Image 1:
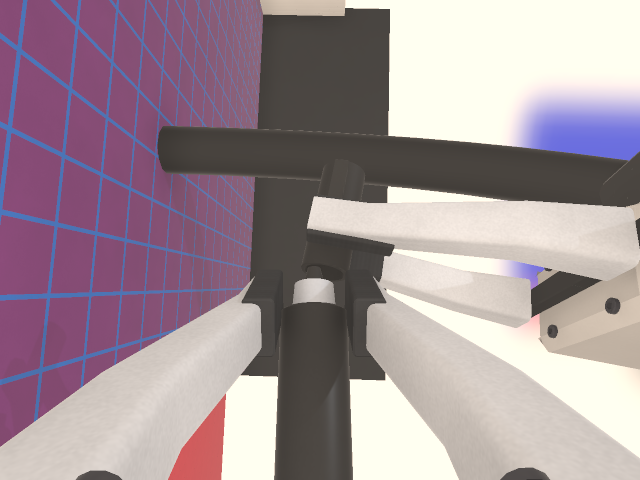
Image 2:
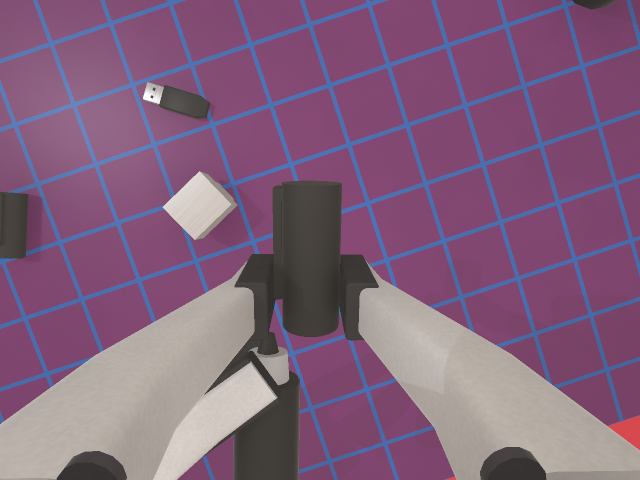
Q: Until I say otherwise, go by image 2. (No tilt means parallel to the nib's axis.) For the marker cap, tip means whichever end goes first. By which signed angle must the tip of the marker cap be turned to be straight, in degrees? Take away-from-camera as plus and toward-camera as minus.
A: -11.0°
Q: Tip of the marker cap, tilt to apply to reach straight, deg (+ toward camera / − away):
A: 11.0°
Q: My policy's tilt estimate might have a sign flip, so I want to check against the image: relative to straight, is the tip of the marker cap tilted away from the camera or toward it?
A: The tip is tilted away from the camera.
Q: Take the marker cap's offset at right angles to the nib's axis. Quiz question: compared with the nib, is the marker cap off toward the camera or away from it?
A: Toward it
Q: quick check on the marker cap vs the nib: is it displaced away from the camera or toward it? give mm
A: toward the camera, 4.2 mm
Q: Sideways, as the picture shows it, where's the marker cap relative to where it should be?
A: Too far right
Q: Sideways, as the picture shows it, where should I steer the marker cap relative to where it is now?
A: Further left
